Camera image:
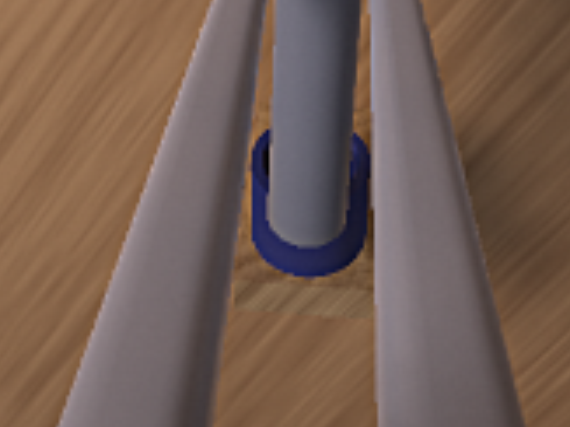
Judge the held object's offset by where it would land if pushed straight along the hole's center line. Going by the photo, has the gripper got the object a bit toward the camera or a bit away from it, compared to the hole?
A bit toward the camera, 19.7 mm.
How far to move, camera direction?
19.7 mm away from the camera.
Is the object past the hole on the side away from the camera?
No
